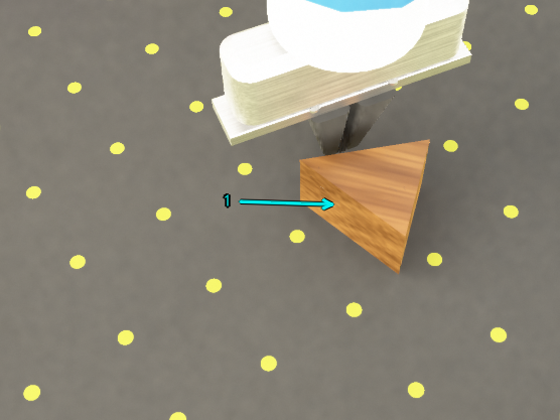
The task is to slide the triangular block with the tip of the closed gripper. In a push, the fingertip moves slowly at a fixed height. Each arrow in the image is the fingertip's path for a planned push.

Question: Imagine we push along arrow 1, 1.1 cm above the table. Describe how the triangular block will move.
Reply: It slides, and turns clockwise by about 25° (seen from above).
